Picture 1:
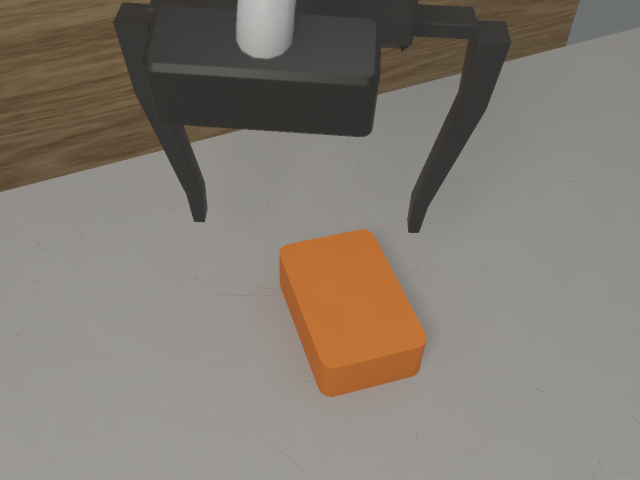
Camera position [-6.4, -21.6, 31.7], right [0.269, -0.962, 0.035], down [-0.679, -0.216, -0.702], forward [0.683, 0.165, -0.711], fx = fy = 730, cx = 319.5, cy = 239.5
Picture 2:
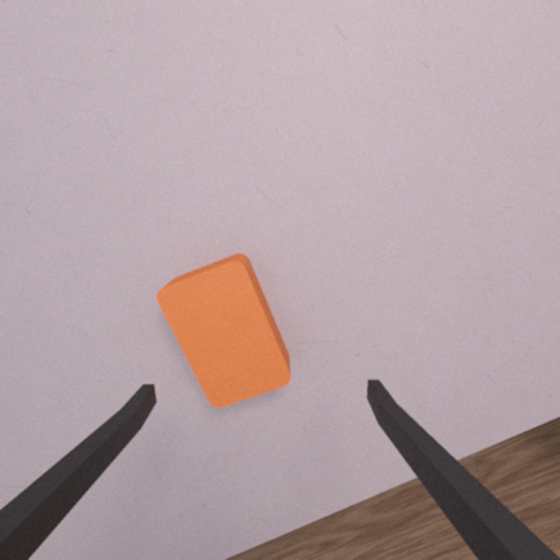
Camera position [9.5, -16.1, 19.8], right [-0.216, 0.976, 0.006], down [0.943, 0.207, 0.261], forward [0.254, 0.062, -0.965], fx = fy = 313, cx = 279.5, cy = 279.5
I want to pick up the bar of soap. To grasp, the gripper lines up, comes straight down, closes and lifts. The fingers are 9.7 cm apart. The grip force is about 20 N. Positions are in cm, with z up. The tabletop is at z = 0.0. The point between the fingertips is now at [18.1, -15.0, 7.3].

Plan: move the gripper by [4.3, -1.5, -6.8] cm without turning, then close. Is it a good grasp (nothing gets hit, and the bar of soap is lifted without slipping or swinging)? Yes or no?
No
